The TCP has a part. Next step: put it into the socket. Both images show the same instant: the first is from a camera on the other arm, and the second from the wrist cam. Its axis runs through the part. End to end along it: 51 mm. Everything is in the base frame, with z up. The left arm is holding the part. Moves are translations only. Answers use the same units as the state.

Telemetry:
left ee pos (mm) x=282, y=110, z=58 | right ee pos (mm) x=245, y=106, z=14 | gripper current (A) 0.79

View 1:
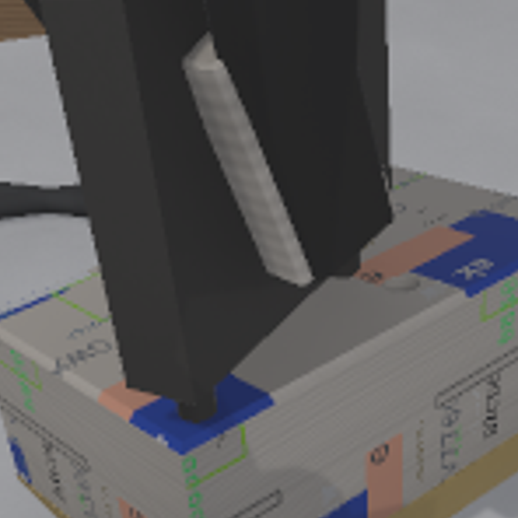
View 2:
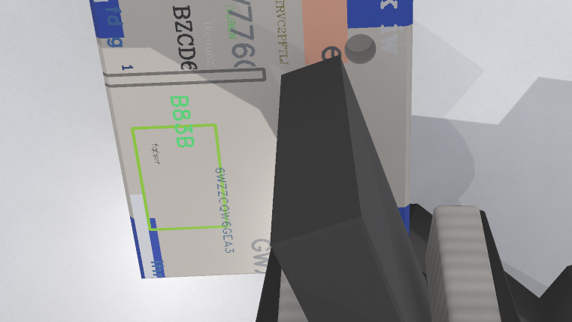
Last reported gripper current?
0.79 A
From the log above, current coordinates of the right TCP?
x=245, y=106, z=14
